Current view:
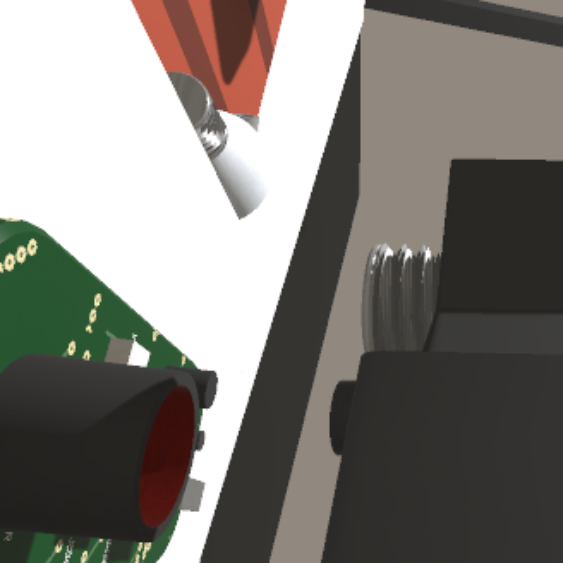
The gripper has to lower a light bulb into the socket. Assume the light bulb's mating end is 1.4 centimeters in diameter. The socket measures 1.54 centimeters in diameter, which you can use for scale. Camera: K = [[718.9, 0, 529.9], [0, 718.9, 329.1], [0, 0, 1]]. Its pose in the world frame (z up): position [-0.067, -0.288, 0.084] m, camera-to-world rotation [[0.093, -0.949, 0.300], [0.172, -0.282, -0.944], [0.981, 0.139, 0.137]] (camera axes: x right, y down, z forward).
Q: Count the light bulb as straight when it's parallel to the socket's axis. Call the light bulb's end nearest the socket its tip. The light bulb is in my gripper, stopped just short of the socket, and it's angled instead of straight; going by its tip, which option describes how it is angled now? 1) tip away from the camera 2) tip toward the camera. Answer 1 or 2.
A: 1

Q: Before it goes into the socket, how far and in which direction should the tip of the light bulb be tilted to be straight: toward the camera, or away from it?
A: 6° toward the camera

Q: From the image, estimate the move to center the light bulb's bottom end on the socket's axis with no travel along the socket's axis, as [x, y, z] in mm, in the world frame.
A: [-19.0, -4.4, 0.0]

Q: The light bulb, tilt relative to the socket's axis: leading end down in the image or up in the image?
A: down

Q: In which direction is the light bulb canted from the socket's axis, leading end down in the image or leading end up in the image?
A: down

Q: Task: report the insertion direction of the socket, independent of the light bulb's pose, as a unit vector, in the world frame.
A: [0.00, 0.00, -1.00]

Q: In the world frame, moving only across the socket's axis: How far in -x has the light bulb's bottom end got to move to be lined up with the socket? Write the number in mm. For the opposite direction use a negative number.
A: +19
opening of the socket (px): [169, 455]
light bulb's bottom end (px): [372, 303]
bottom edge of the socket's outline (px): [156, 527]
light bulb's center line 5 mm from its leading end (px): [416, 305]
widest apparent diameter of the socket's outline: 146 px
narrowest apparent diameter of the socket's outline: 46 px
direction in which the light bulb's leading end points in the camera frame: [-1.00, -0.05, -0.05]
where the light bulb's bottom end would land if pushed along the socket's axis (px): [199, 278]
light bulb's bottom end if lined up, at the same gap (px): [346, 474]
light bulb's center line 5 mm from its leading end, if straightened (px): [416, 309]
